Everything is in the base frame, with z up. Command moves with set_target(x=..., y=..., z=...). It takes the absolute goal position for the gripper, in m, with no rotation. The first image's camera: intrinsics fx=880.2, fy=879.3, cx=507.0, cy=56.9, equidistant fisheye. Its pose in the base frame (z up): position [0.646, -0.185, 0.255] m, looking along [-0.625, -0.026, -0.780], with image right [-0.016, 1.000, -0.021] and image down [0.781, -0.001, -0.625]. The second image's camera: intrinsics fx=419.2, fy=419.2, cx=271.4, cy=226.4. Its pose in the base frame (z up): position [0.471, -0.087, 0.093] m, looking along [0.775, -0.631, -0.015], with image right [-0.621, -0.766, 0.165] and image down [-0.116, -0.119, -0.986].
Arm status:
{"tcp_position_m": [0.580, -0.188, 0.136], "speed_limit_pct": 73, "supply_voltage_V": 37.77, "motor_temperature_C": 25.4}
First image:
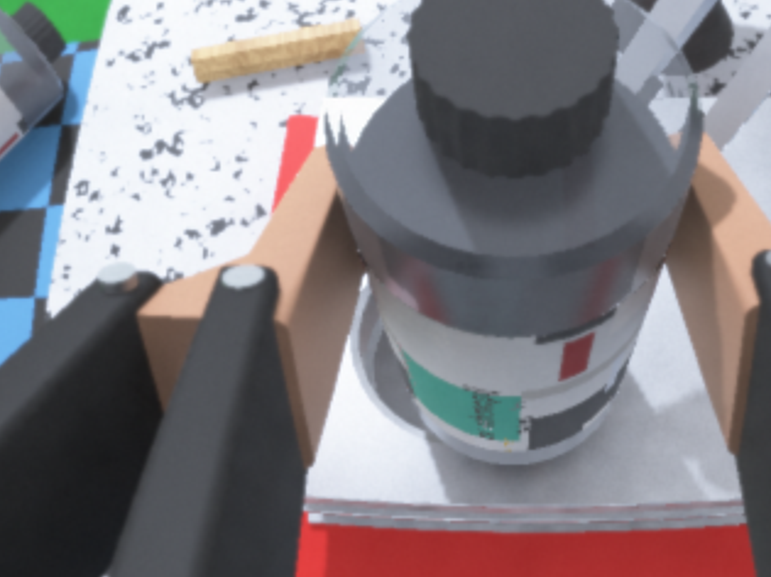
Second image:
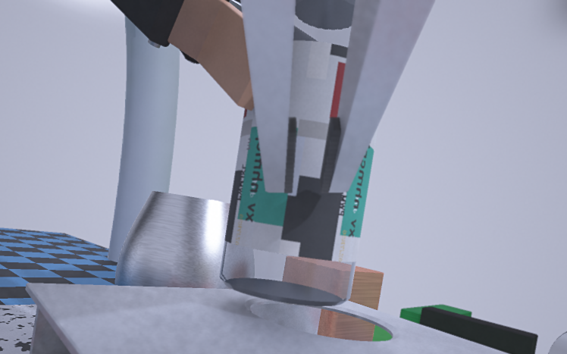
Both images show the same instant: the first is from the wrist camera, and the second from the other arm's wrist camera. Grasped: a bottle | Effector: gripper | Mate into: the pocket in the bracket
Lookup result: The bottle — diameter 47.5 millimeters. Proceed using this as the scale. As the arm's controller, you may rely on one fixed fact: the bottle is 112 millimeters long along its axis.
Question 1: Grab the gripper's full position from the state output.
[0.580, -0.188, 0.136]
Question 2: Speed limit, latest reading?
73%
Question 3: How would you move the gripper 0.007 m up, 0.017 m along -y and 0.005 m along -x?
set_target(x=0.575, y=-0.205, z=0.143)
